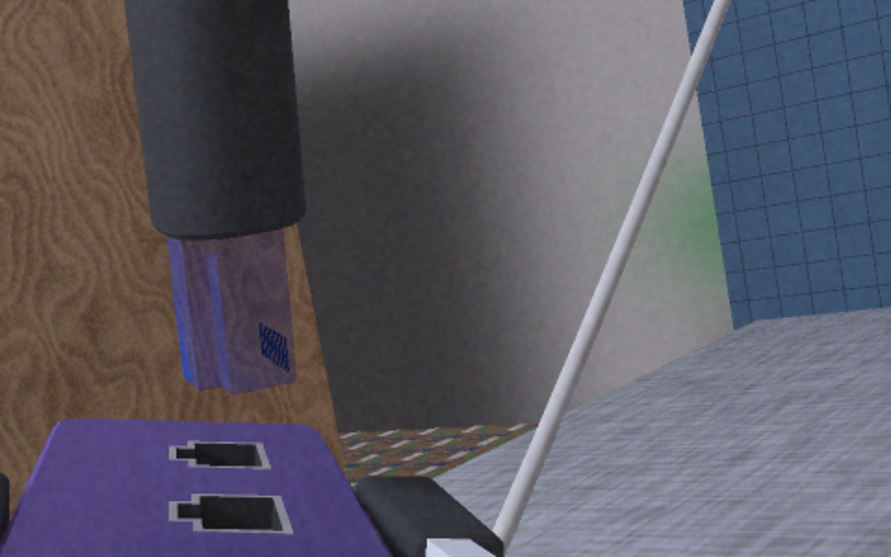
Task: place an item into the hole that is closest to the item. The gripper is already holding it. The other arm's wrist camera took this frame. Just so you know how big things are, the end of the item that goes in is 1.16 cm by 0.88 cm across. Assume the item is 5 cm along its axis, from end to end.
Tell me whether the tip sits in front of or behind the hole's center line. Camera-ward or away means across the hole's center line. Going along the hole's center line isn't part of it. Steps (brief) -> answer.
Tip at (244, 375), hole at (239, 512)
Gap along the axis ≈ 12.1 mm
Pushed straight in, it lands at (239, 495)
Its miss has a component of 17.6 px away from the viewer
Scale that way ≈ 2.52 px/mm
Offset = 17.6 / 2.52 = 7.0 mm
Answer: behind
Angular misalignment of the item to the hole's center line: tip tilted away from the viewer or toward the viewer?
away
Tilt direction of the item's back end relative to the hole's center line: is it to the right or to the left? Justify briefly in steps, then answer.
Tip at (244, 375)
30 mm back along its center line: (211, 61)
If it were straight, that would be at (256, 59)
The difference has a component of 44.3 px to the left
At about 10.81 px/mm, that's 44.3 / 10.81 = 4.1 mm
Its back end leans asin(4.1 / 30) = 8° that way, so its tip points to the right
Answer: left
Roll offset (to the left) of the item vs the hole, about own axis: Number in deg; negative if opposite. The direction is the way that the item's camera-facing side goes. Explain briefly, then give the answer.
Across its tip, its midline runs from (201, 383) to (286, 366)
Matched to the hole, that would run from (199, 380) to (289, 369)
So it's rolled about 16° to the right
Answer: -16
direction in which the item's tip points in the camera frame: [0.12, 0.94, 0.31]
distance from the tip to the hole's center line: 7.0 mm
